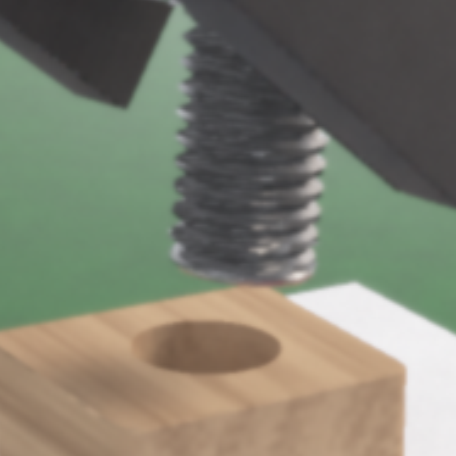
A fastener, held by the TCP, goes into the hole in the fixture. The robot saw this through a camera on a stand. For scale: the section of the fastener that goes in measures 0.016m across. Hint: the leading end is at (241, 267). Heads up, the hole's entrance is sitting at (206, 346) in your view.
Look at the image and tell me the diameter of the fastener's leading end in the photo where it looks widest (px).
138 px
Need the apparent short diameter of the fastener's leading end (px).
37 px
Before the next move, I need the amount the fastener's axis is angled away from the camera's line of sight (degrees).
74 degrees
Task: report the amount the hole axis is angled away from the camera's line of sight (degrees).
69 degrees
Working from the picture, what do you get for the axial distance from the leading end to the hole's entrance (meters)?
0.010 m
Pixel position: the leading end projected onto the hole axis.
(205, 255)
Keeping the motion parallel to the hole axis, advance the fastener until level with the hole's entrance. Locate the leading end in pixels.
(242, 358)
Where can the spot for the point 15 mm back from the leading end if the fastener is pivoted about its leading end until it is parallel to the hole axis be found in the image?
(240, 128)
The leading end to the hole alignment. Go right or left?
Left
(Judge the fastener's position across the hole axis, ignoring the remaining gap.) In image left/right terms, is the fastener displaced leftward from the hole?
No
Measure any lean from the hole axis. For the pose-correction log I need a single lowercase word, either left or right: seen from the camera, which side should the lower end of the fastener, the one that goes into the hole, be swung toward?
right
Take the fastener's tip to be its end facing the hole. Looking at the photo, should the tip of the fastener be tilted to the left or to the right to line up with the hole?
To the right.
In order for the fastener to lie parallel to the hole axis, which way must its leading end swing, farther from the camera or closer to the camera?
Farther
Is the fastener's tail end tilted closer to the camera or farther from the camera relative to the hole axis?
Farther
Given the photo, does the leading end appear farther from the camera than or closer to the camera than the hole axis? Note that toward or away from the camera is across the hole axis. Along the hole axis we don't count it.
Closer
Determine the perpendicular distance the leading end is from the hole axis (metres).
0.005 m
